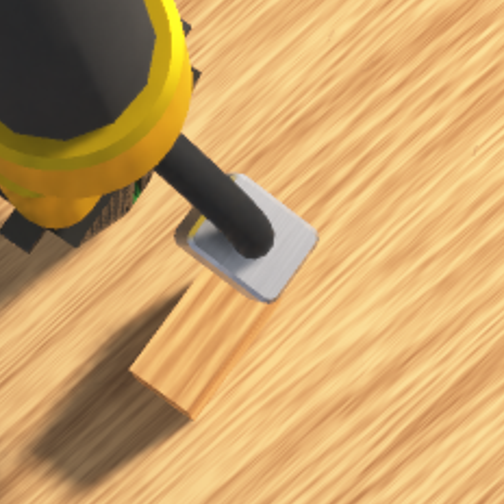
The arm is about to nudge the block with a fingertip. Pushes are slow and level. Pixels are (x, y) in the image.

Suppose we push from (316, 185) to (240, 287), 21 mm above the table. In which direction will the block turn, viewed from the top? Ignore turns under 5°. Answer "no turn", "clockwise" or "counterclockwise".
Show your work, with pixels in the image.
In the image, it goes mostly down.
The center of mass is at (206, 335).
The push's line passes through the center of mass.
Pushing down, through the center of mass, slides it with almost no turn.
Answer: no turn
